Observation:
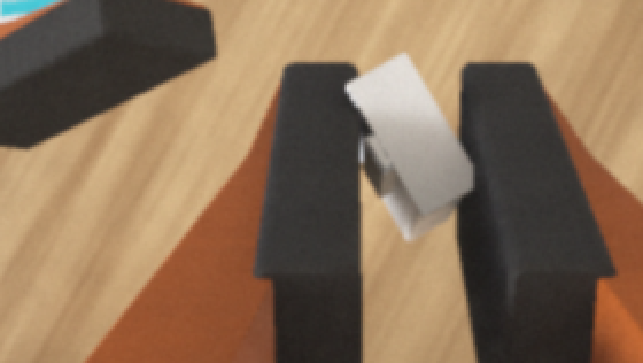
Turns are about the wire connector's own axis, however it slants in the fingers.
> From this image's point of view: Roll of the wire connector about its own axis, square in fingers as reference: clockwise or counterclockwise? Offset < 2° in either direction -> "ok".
counterclockwise
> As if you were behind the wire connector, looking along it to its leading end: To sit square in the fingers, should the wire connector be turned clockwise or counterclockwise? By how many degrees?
clockwise, 29°
